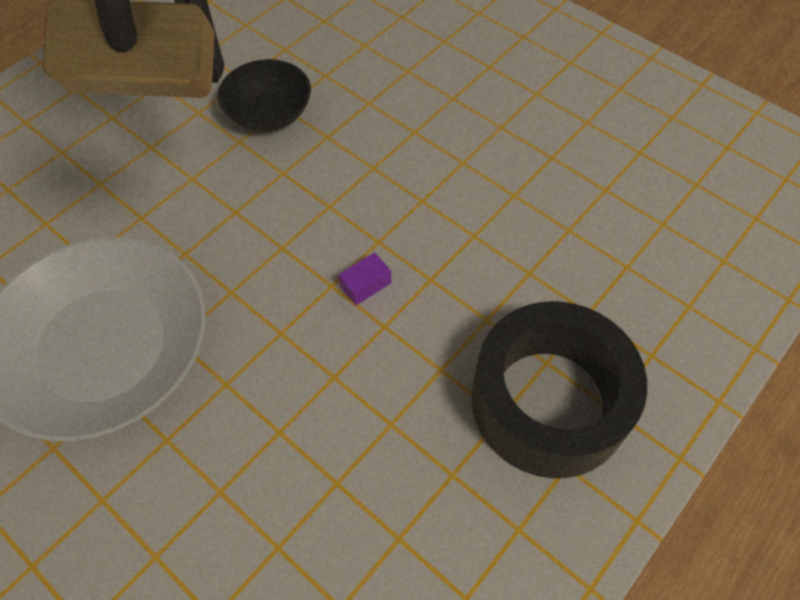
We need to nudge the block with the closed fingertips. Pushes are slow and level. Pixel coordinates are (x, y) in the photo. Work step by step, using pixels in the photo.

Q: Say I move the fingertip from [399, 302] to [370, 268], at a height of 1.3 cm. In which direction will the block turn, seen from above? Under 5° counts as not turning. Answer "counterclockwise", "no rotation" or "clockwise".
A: Center of mass: [365, 278]
Looking along the push, its line passes 0.7 cm right of the center of mass.
Pushing on the right turns it counterclockwise.
Answer: counterclockwise
